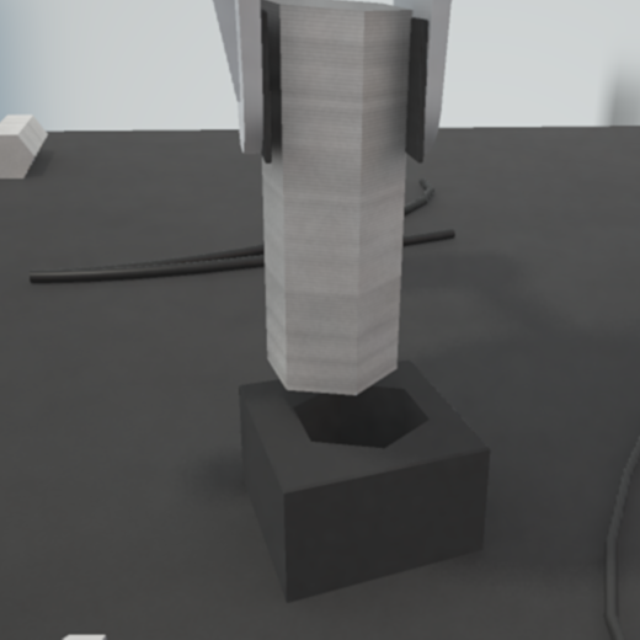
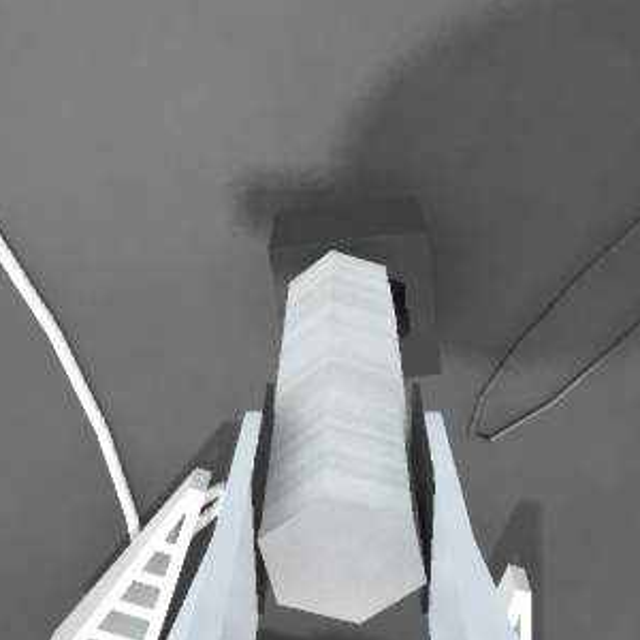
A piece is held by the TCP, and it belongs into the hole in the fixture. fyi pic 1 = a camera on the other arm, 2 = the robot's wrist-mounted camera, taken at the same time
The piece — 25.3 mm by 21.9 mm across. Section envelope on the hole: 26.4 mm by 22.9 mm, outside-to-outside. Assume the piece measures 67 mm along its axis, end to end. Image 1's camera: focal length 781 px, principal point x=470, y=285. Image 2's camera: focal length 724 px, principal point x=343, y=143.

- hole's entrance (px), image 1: x=361, y=413
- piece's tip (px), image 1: x=332, y=363
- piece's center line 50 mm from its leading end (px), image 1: x=334, y=105
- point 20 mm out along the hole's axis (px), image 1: x=362, y=316
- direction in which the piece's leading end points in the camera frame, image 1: [-0.08, 0.92, 0.39]
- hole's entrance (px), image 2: x=360, y=314
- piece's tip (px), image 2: x=342, y=298
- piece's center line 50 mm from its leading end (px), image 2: x=343, y=470
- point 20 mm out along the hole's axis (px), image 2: x=362, y=364
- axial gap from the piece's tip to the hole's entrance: 7 mm
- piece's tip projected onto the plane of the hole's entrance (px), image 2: x=342, y=283
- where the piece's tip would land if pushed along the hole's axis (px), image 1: x=332, y=395
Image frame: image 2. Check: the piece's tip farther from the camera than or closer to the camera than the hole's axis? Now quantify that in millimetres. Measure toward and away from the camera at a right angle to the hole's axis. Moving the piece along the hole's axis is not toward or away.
closer, 8 mm
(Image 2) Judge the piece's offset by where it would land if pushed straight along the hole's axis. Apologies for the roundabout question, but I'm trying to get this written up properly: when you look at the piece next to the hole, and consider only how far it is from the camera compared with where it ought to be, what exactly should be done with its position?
Move it farther from the camera
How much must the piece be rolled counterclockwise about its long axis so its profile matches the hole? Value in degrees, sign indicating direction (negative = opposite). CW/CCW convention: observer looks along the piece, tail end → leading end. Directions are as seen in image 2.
-3
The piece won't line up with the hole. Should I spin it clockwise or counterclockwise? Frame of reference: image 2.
Spin it 3° clockwise.
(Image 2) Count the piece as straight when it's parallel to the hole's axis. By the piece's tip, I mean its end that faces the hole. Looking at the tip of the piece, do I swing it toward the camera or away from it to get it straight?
Away
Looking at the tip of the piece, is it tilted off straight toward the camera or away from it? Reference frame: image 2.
Toward
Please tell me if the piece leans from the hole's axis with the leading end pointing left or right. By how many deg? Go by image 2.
0°
